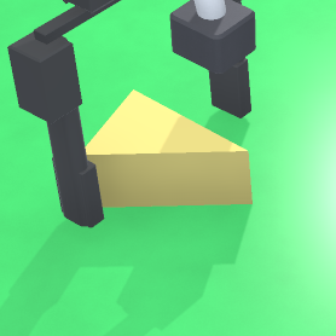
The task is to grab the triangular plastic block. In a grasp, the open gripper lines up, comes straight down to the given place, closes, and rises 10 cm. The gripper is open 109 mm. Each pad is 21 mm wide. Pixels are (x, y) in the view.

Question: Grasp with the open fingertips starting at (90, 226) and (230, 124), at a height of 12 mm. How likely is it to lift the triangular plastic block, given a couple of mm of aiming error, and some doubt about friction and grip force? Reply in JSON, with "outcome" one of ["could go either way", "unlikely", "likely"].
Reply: {"outcome": "likely"}
